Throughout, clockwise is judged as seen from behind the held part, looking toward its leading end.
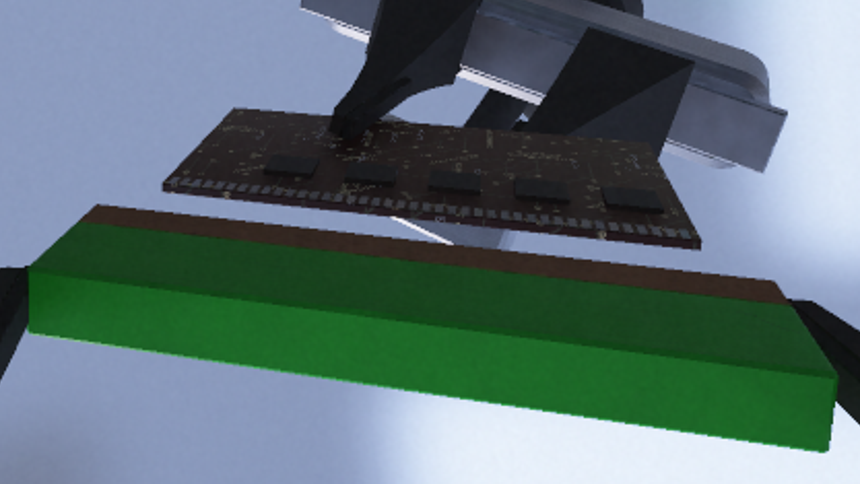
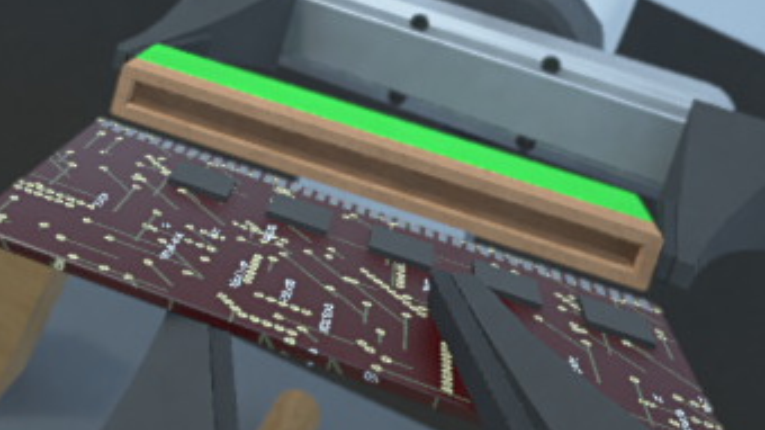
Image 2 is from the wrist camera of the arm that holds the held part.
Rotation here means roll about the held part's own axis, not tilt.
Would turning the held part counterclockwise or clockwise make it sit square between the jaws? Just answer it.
counterclockwise
